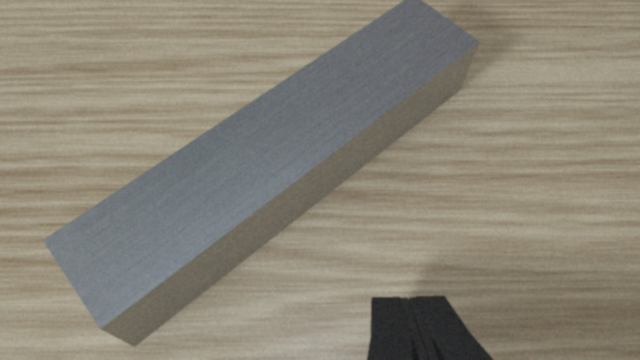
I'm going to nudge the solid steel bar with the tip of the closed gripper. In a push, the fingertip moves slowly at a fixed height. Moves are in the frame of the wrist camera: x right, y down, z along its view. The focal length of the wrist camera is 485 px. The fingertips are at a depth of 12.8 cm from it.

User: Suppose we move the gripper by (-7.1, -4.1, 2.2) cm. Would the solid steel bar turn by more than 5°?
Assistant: Yes.

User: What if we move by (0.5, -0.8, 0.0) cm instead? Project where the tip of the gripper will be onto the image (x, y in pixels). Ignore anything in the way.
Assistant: (426, 292)

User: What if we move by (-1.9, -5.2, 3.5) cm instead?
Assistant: (332, 137)
